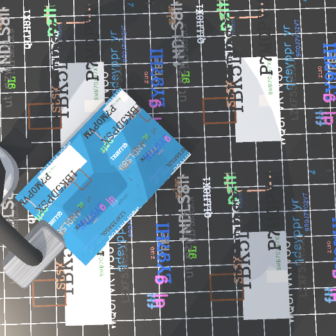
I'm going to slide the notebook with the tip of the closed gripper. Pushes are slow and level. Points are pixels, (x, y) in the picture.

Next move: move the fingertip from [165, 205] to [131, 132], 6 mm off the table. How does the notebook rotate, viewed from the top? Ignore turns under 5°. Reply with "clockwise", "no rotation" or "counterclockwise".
counterclockwise
